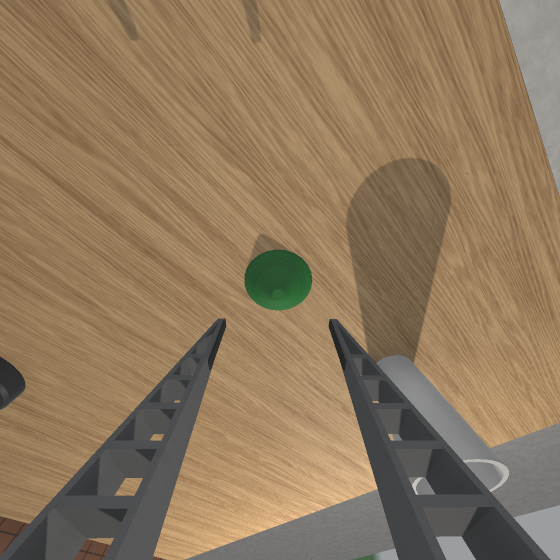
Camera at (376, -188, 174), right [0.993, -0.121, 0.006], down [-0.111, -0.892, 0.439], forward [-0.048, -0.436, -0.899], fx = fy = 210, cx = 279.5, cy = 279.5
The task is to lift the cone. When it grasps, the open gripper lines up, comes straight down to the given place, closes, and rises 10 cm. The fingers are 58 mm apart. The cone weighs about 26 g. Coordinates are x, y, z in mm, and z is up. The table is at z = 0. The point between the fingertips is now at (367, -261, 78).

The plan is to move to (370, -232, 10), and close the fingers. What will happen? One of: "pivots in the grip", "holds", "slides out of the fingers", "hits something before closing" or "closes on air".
closes on air

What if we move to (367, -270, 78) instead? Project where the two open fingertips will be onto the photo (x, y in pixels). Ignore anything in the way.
(229, 333) and (329, 333)

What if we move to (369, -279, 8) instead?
(250, 289) and (314, 289)

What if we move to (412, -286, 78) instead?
(310, 347) and (405, 348)

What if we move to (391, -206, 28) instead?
(259, 203) and (347, 204)

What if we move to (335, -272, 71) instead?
(182, 333) and (275, 334)

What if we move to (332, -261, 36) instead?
(192, 292) and (270, 293)

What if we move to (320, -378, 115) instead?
(185, 506) and (273, 505)

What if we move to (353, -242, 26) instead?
(217, 259) and (295, 260)
